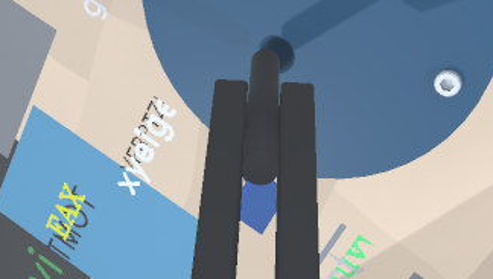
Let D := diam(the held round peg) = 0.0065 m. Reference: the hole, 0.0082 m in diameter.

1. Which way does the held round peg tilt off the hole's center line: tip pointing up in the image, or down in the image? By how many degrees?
0°

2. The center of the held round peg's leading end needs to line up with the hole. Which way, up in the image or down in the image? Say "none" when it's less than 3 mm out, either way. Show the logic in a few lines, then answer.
Tip at [265, 62], hole at [276, 54]
Gap along the axis ≈ 7.2 mm
Pushed straight in, it lands at [276, 52]
Its miss has a component of 1.6 px up in the image
Scale that way ≈ 4.04 px/mm
Offset = 1.6 / 4.04 = 0.4 mm
So: none

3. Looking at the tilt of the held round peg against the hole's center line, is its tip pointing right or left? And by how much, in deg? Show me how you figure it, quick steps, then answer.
Tip at [265, 62]
50 mm back along its center line: [260, 158]
If it were straight, that would be at [166, 146]
The difference has a component of 89.2 px right
At about 5.12 px/mm, that's 89.2 / 5.12 = 17.4 mm
Its rear end leans asin(17.4 / 50) = 20° that way, so its tip points left
So: Left, 20°

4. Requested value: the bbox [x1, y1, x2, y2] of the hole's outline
[260, 37, 292, 70]

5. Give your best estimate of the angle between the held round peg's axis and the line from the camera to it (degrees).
20°

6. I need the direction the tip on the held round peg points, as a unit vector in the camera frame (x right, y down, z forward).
[0.07, -0.42, 0.91]

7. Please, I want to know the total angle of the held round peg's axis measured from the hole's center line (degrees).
20°
